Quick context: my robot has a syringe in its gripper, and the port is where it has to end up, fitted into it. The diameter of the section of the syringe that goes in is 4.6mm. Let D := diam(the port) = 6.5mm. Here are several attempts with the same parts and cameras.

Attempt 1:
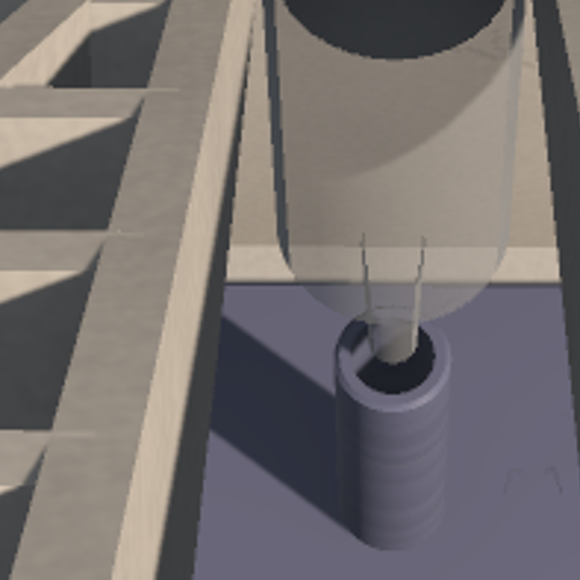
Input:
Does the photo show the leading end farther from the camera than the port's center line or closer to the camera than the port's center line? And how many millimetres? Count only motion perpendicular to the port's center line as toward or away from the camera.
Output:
0.0 mm
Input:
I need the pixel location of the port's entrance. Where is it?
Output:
[392, 355]
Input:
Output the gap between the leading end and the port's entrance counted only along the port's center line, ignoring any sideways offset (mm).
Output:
2.2

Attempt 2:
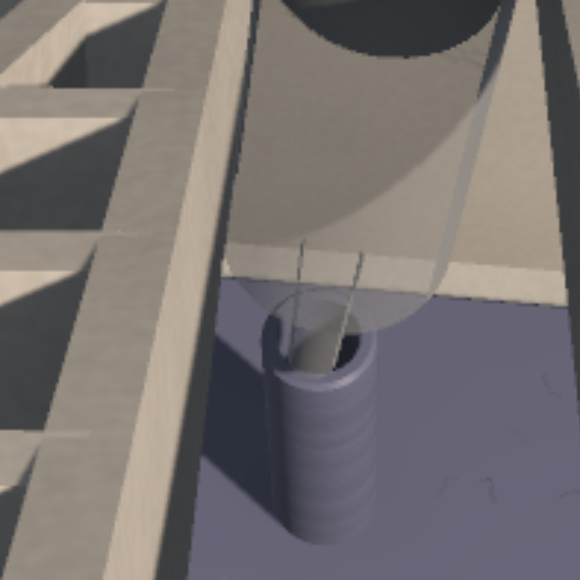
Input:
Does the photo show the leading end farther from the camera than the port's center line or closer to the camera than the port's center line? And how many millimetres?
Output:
3.4 mm closer
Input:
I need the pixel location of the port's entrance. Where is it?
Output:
[319, 336]
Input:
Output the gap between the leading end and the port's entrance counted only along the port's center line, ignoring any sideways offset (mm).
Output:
2.8

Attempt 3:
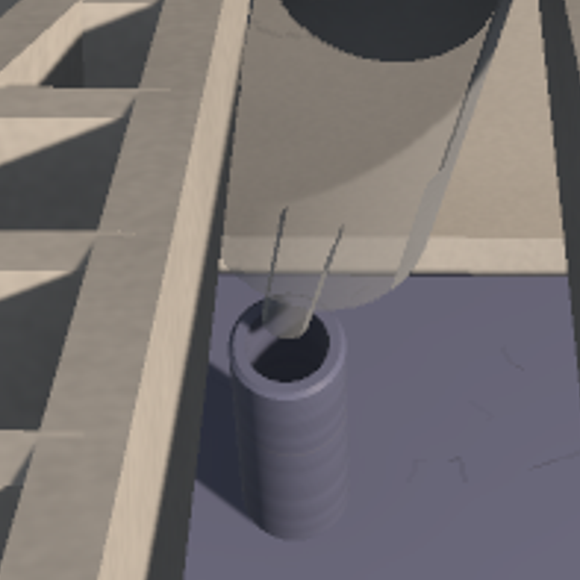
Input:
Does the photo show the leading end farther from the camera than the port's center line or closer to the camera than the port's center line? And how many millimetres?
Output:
1.4 mm farther
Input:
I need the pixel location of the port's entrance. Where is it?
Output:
[287, 343]
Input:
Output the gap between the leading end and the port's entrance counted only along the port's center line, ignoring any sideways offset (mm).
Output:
1.6

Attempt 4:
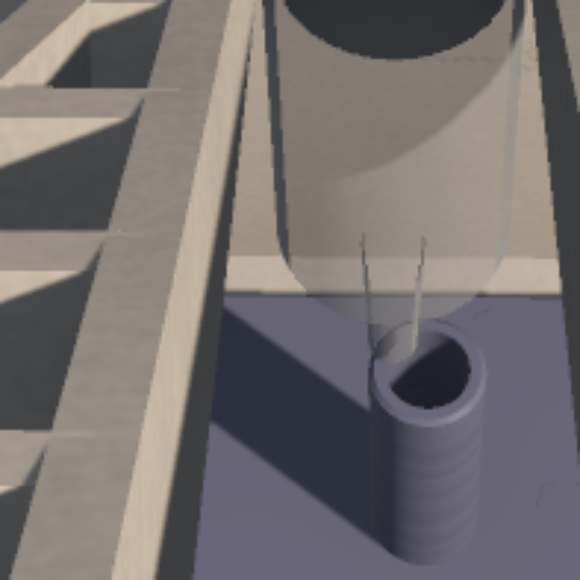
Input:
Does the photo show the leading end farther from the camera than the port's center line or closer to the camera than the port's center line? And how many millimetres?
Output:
1.3 mm farther
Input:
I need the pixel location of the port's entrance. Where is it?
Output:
[427, 369]
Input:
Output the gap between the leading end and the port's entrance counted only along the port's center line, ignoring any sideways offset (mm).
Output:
1.7

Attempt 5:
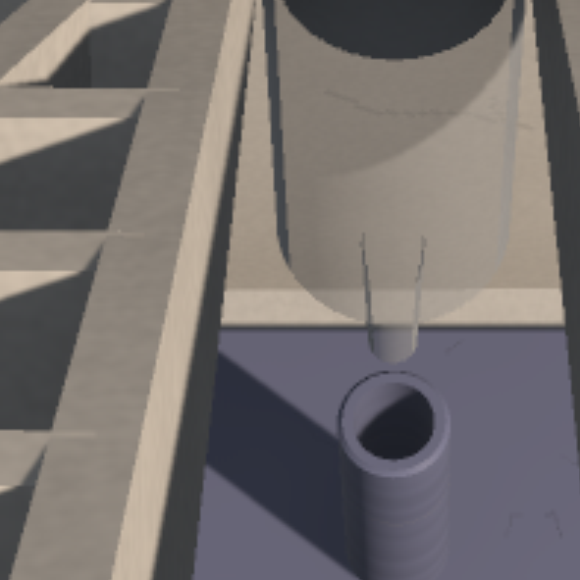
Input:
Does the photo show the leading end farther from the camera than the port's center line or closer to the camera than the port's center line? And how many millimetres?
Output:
1.2 mm farther
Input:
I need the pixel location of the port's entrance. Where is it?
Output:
[393, 421]
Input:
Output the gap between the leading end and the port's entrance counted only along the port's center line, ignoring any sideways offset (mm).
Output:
11.4

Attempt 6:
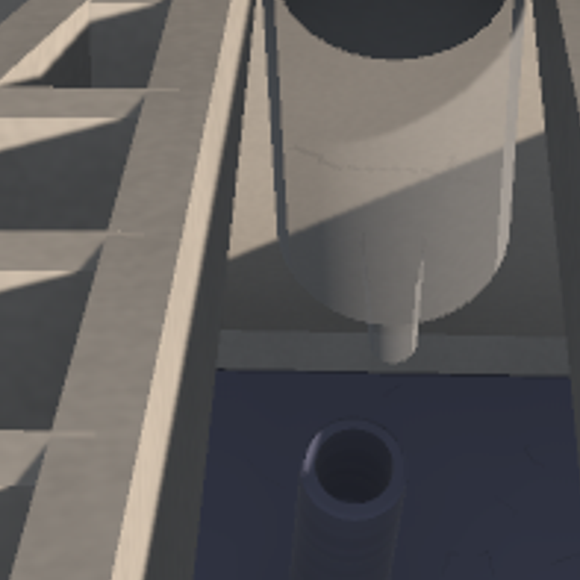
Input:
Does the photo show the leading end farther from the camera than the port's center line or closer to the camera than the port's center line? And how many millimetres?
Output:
0.2 mm farther
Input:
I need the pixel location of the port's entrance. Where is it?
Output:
[354, 465]
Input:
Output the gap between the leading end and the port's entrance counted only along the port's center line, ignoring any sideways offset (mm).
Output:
22.6

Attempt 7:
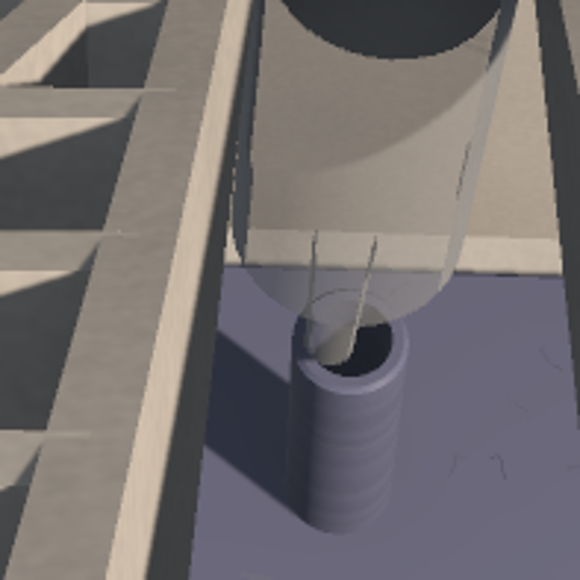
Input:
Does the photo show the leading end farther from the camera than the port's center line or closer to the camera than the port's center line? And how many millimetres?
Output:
1.6 mm closer
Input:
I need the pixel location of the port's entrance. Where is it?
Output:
[350, 338]
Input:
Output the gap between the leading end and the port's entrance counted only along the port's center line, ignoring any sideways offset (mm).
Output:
1.9

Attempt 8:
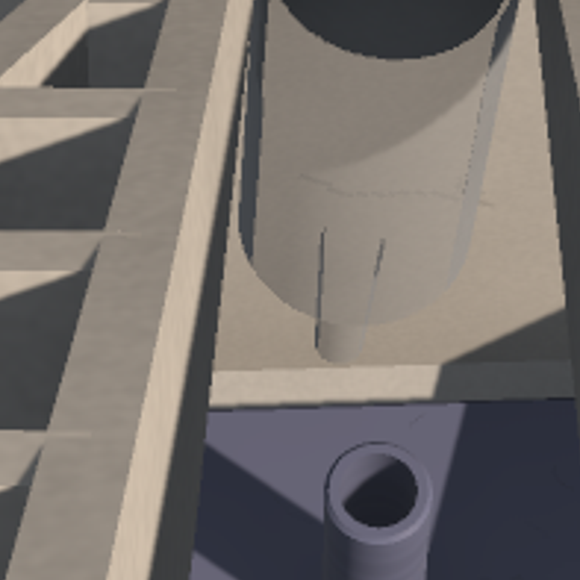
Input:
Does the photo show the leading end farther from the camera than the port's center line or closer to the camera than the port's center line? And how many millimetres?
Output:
0.7 mm farther
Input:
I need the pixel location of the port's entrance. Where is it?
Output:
[378, 490]
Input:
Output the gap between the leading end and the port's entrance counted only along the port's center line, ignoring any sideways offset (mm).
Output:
23.2
